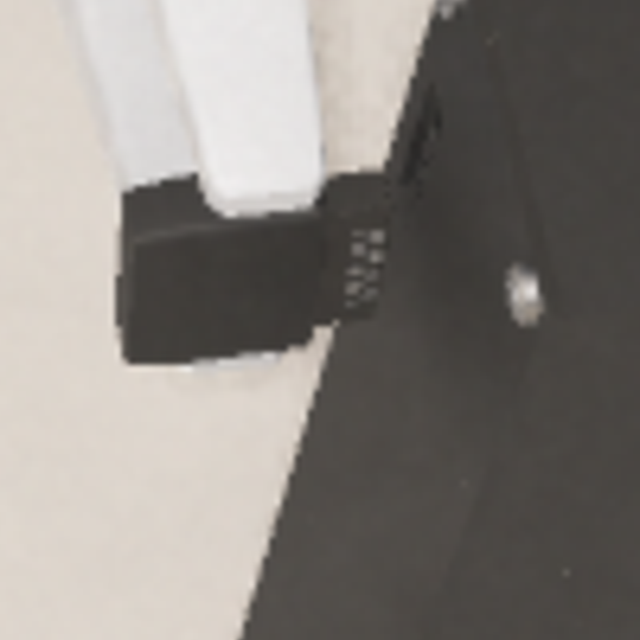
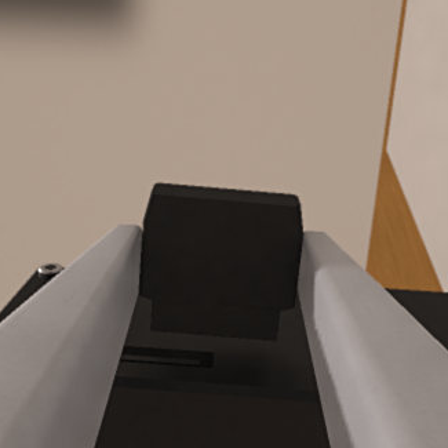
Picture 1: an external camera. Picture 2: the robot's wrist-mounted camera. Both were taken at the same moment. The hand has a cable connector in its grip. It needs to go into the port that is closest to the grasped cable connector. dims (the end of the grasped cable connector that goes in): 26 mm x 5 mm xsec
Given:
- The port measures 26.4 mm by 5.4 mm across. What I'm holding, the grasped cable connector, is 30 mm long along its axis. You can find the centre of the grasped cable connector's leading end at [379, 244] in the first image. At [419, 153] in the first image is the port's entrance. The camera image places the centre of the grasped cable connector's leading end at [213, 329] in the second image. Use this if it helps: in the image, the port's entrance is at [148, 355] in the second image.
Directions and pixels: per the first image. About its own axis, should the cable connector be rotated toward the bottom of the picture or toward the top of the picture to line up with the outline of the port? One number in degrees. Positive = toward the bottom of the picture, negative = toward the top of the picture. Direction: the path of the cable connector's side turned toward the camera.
4
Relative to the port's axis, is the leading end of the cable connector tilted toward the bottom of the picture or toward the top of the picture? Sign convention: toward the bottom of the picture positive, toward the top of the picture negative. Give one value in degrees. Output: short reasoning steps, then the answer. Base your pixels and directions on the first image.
Leading end at [379, 244]
20 mm back along its center line: [207, 268]
If it were straight, that would be at [208, 264]
The difference has a component of 4.2 px toward the bottom of the picture
At about 9.1 px/mm, that's 4.2 / 9.1 = 0.5 mm
Its back end leans asin(0.5 / 20) = 1° that way, so its leading end points toward the top of the picture
So: -1
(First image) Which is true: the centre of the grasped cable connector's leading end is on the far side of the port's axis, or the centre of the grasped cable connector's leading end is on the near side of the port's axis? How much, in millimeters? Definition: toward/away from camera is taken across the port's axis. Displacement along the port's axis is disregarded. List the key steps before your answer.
The first image: leading end at [379, 244], port at [419, 153]
The second image: leading end at [213, 329], port at [148, 355]
Let g be the gap along the axis, d the offset away from the first image's camera, and s the offset downward in the first image
s ≈ 9.5 mm
In the first image it looks 5.9 mm out along the axis: 0.97 g + 0.22 d = 5.9
In the second image it looks 13.3 mm across the axis (right is positive): 0.81 d + 0.59 s = 13.3
Solving: g = 3.9 mm, d = 9.5 mm
So: 9.5 mm to the far side
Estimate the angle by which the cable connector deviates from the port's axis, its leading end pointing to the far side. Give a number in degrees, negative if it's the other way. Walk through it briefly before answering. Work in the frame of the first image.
If it were straight, the cable connector would be seen about 78° from end-on
It's seen about 80° from end-on
Its back end leans 80 - 78 = 2° to the far side, so its leading end points to the near side
So: -2
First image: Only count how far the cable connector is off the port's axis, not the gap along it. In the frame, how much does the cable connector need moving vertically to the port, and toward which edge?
9.5 mm, toward the top edge
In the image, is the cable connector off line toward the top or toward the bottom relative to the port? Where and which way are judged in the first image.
Toward the bottom
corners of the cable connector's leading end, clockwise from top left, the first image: [383, 167], [392, 206], [375, 319], [366, 280]
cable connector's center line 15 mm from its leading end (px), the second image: [219, 262]
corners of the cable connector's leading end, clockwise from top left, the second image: [152, 318], [275, 328], [276, 342], [149, 331]
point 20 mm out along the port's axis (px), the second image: [149, 263]
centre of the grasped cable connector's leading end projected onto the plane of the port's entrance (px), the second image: [213, 346]
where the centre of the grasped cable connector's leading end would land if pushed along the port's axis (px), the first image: [411, 240]
